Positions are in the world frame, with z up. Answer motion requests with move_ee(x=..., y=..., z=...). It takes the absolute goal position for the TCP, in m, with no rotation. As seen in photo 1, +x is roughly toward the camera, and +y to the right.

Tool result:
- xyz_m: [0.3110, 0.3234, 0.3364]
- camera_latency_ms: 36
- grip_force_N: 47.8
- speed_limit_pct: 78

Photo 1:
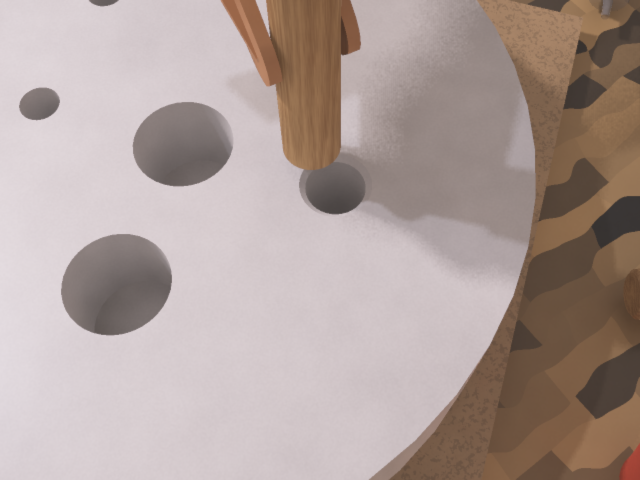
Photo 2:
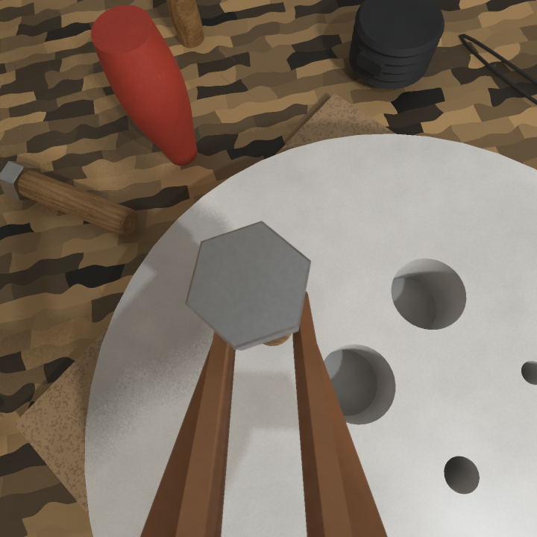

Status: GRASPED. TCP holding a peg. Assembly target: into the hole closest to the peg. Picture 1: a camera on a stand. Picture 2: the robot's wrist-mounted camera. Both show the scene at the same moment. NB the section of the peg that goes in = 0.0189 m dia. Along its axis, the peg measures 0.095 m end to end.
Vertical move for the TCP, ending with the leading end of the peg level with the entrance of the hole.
move_ee(x=0.3110, y=0.3234, z=0.3274)
